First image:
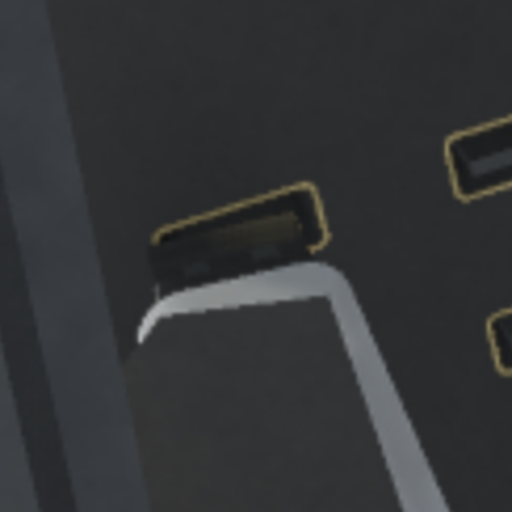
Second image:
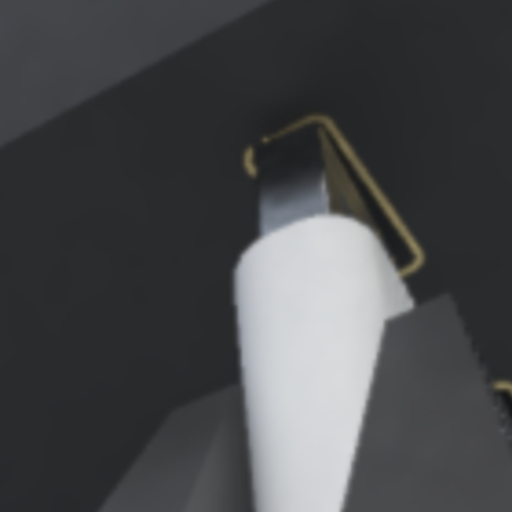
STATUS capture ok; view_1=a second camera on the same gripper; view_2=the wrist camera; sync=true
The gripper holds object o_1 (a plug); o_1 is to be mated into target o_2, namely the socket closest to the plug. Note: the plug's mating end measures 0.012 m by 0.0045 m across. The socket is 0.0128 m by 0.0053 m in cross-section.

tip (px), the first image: x=224, y=252
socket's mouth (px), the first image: x=241, y=238
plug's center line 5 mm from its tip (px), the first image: x=233, y=282
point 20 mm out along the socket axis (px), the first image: x=284, y=366
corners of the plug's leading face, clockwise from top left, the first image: x=144, y=244, x=294, y=210, x=302, y=260, x=154, y=295
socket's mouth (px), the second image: x=334, y=209
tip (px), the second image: x=323, y=204
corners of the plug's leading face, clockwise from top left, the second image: x=249, y=145, x=316, y=116, x=396, y=260, x=331, y=288
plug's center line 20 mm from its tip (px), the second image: x=354, y=410
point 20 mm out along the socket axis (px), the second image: x=366, y=413
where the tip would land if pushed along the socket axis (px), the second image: x=321, y=190
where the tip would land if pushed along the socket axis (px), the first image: x=222, y=244
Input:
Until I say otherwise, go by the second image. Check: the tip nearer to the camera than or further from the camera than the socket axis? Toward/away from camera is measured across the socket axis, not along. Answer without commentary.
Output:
nearer
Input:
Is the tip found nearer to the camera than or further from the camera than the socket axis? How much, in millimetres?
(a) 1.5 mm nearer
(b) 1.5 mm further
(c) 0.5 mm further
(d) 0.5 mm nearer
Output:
a
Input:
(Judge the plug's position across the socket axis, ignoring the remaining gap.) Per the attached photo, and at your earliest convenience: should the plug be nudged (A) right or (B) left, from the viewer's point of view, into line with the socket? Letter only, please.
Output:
A
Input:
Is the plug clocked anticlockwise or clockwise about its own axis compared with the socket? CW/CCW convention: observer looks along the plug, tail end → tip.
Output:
clockwise
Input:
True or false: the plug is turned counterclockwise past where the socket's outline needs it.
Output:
False
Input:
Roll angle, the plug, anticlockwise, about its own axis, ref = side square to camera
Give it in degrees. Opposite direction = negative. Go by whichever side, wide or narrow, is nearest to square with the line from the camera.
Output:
18
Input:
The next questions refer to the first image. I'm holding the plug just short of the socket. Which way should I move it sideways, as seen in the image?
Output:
Right.
